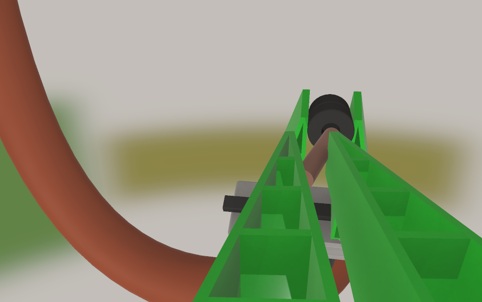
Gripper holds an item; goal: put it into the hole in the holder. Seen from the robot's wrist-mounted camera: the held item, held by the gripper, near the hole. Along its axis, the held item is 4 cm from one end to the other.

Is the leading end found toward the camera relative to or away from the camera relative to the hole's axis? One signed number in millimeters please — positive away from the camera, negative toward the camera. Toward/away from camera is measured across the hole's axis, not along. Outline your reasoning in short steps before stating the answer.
Leading end at [331, 135], hole at [330, 131]
Gap along the axis ≈ 9.4 mm
Pushed straight in, it lands at [331, 127]
Its miss has a component of 4.4 px toward the camera
Scale that way ≈ 2.23 px/mm
Offset = 4.4 / 2.23 = 2.0 mm
Answer: -2.0
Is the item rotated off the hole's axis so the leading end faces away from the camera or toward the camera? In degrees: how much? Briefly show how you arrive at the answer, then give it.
Leading end at [331, 135]
30 mm back along its center line: [311, 166]
If it were straight, that would be at [335, 169]
The difference has a component of 4.2 px toward the camera
At about 2.73 px/mm, that's 4.2 / 2.73 = 1.5 mm
Its tail end leans asin(1.5 / 30) = 3° that way, so its leading end points away from the camera
Answer: 3° away
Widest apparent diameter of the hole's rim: 19 px
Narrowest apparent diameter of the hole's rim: 17 px
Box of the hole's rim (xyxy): [321, 122, 340, 140]
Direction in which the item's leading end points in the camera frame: [0.41, -0.38, 0.83]
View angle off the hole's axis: 21°
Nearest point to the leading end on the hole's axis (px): [331, 140]
